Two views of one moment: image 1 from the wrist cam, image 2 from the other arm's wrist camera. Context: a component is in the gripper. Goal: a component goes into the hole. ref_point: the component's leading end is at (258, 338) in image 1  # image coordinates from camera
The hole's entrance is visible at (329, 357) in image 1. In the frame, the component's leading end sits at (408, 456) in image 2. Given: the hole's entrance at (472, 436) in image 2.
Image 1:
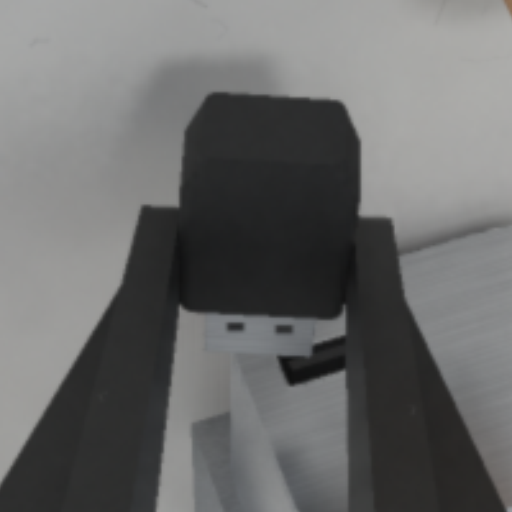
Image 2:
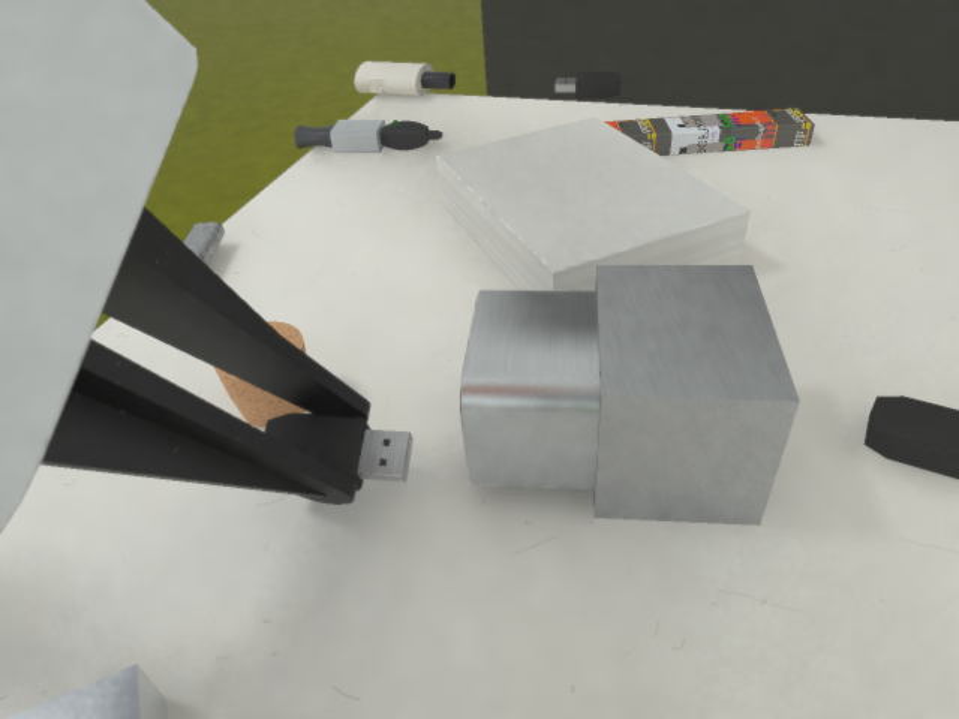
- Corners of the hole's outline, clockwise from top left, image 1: (275, 355), (369, 327), (383, 358), (289, 387)
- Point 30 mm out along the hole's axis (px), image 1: (343, 211)
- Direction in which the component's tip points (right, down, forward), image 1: [-0.10, 0.58, 0.81]
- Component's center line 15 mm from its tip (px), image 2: (351, 453)
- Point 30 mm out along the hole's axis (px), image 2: (362, 433)
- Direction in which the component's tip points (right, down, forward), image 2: [0.99, 0.05, -0.12]
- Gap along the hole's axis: 15 mm
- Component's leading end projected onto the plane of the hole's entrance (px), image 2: (466, 458)
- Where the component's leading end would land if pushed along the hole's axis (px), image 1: (257, 403)

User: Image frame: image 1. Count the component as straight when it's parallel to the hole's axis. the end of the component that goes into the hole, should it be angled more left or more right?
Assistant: right

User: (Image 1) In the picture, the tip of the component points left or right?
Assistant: left

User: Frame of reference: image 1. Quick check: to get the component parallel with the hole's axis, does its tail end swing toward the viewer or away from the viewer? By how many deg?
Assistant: 1° away

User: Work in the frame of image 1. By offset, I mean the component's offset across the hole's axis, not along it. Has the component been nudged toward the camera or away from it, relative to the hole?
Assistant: Toward it

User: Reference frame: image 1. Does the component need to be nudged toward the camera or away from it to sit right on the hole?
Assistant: Away from it

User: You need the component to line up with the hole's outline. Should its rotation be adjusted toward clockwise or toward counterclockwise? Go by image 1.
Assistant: It should be adjusted toward counterclockwise.
